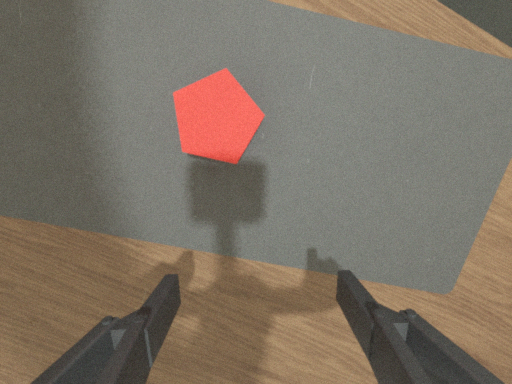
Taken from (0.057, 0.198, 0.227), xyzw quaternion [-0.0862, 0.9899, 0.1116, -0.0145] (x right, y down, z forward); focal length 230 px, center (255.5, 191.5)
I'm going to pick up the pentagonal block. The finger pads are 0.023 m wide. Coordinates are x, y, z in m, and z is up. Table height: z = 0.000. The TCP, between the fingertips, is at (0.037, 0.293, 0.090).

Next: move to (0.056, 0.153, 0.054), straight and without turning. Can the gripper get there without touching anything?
Yes.

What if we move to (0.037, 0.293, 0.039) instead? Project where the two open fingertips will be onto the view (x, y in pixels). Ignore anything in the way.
(197, 252) and (316, 249)

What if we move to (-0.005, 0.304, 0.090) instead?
(238, 312) and (390, 308)
